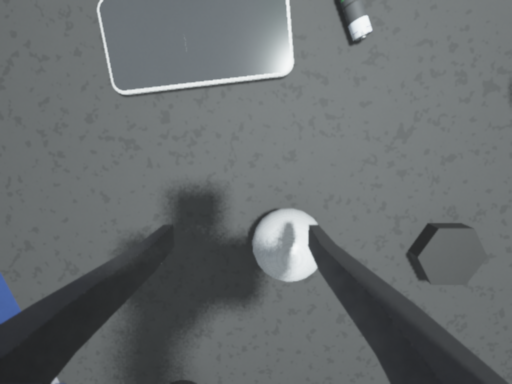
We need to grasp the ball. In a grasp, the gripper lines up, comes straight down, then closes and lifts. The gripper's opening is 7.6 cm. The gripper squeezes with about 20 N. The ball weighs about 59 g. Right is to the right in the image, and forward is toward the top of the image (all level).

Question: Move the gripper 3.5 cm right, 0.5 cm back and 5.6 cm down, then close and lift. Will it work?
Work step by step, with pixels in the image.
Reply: Open fingertips: [241, 215] and [340, 215]
Their height above the table: 3.3 cm
Way in: clear.
The fingers overlap it by 1.8 cm from their tips.
They meet a corner or a slope.
That's too steep for friction to hold.
Answer: No

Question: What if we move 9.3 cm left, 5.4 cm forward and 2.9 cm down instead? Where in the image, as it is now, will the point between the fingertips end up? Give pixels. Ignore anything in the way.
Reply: [96, 137]

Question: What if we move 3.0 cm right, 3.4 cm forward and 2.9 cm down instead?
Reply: [290, 170]
